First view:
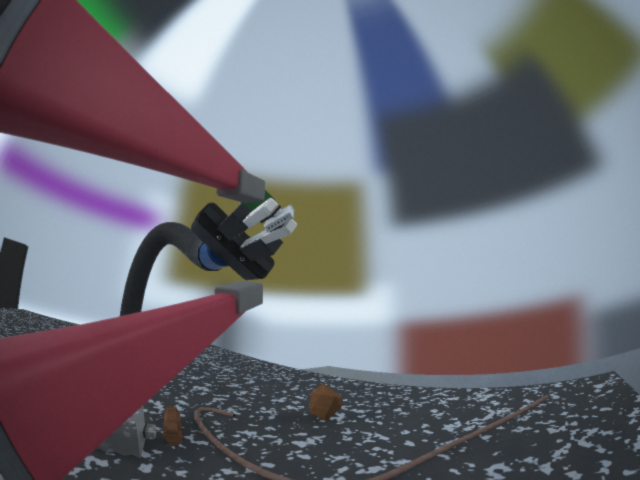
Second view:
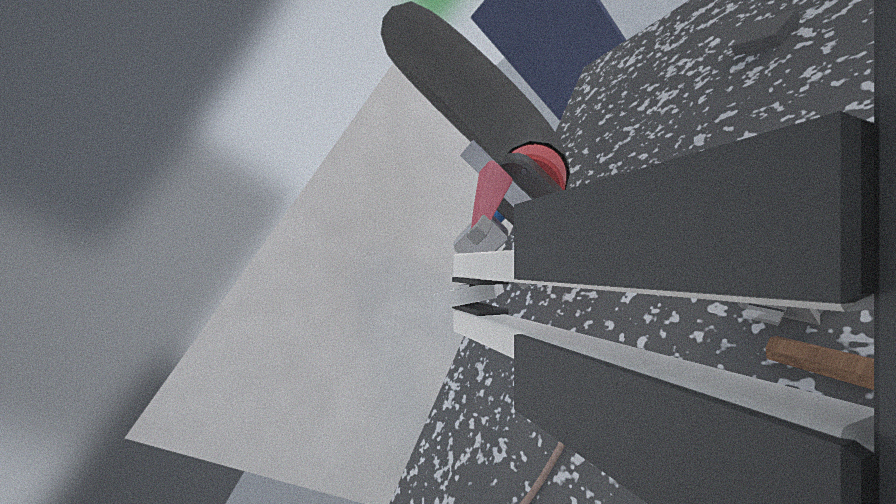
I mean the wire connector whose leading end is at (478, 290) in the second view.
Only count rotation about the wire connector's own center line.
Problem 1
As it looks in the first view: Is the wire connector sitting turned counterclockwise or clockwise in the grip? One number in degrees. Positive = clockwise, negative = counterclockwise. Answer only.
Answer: 12.7
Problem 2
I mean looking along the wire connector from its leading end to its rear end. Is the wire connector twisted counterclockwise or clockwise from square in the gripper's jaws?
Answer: Clockwise
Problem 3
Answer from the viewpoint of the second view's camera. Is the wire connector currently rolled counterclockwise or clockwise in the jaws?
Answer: Counterclockwise
